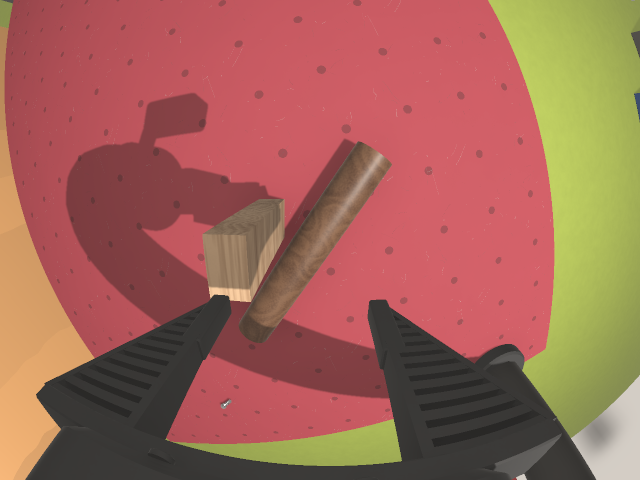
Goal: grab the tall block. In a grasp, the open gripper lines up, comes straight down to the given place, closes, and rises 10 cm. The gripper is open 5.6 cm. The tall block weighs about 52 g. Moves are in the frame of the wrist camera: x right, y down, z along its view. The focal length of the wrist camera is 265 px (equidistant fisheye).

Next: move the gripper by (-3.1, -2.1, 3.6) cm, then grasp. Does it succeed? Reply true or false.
true

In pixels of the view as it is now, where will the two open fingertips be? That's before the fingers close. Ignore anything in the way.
(199, 250) and (296, 252)
